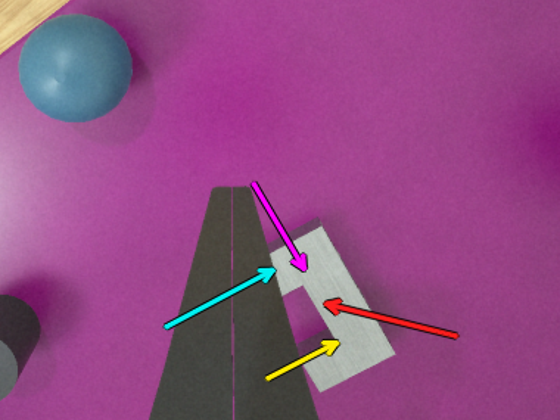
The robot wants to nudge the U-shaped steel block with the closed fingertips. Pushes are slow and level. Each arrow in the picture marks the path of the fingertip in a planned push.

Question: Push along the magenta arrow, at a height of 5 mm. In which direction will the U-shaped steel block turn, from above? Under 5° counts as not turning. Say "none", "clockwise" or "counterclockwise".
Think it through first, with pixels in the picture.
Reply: The push goes from (253, 183) to (304, 268).
In the picture, it goes mostly down.
The center of mass is at (324, 302).
The push's line passes through the center of mass.
Pushing down, through the center of mass, slides it with almost no turn.
Answer: none
